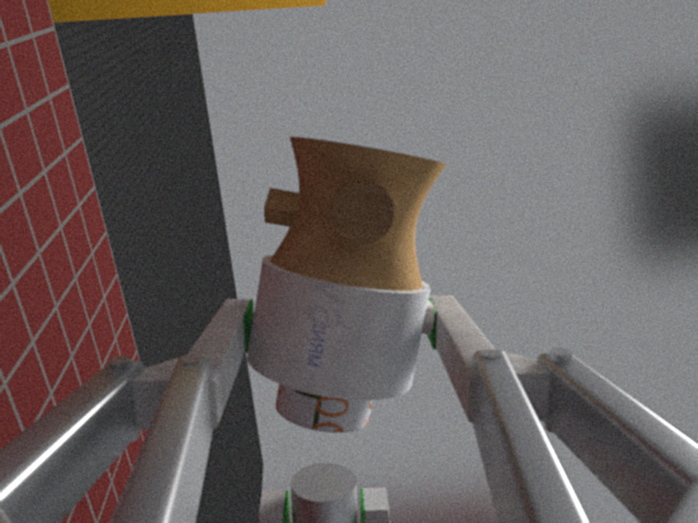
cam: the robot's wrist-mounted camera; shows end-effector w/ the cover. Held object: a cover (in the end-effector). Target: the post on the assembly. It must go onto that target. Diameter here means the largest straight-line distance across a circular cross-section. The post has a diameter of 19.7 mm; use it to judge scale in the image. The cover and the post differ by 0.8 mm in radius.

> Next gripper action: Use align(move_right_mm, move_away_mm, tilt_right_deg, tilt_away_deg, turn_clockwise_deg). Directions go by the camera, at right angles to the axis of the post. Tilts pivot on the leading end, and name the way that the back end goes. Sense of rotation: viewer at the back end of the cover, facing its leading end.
align(0.1, 2.3, -11, -6, 0)
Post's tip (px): [323, 481]
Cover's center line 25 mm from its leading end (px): [336, 328]
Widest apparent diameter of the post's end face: 66 px
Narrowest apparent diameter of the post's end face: 38 px
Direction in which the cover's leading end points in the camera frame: [-0.17, 0.98, 0.13]
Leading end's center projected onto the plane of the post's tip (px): [323, 485]
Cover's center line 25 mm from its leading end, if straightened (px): [320, 330]
